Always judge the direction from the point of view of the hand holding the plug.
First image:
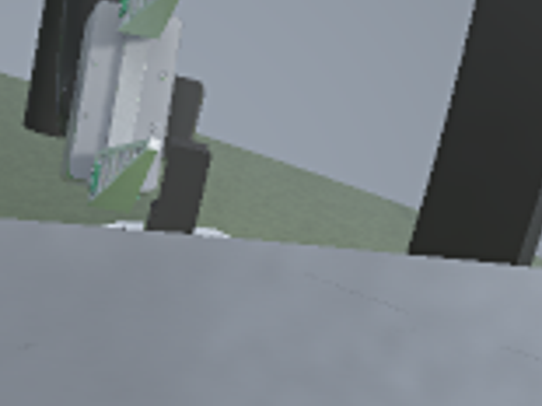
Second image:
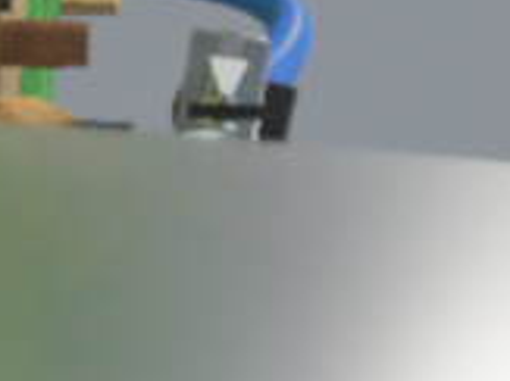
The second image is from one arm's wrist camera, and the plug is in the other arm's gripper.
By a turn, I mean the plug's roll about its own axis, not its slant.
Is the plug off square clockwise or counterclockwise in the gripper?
Clockwise
